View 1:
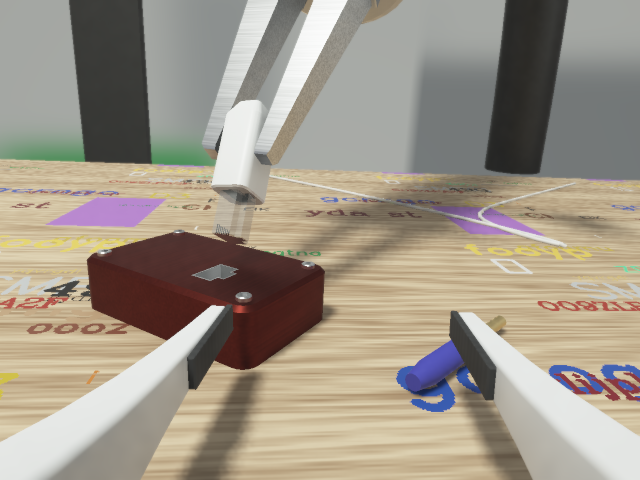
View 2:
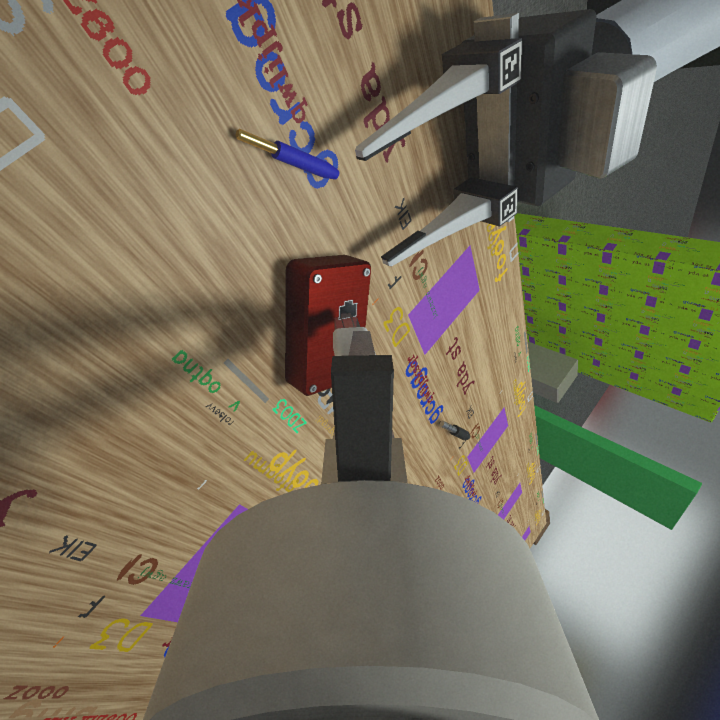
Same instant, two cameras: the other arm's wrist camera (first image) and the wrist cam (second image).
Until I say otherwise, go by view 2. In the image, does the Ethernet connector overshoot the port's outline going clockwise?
No.
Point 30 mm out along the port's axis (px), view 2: (388, 329)
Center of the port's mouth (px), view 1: (215, 272)
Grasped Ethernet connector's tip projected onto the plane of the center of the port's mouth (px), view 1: (230, 263)
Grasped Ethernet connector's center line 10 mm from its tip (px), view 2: (348, 333)
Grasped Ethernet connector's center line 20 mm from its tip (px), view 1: (240, 182)

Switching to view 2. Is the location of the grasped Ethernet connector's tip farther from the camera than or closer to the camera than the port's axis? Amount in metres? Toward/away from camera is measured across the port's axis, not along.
0.0069 m closer

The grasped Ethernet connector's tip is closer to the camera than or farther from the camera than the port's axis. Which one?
Closer
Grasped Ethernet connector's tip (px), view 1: (229, 239)

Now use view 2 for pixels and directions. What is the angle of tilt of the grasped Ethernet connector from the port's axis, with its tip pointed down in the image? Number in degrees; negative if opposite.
-24.1

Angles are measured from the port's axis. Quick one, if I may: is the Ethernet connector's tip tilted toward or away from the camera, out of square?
Away

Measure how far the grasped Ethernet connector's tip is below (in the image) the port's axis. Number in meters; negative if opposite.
0.0058

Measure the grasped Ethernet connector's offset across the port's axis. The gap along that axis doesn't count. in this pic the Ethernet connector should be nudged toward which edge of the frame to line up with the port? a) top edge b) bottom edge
a
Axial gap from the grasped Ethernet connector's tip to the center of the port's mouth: 0.0084 m
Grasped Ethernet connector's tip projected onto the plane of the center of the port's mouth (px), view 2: (335, 317)
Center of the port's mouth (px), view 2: (347, 311)
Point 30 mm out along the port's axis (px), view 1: (213, 176)
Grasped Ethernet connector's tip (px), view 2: (345, 322)

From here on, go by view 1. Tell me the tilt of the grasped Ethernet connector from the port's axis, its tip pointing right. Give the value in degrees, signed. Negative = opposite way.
-11.6

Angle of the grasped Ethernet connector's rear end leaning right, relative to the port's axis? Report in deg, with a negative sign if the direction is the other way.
11.6
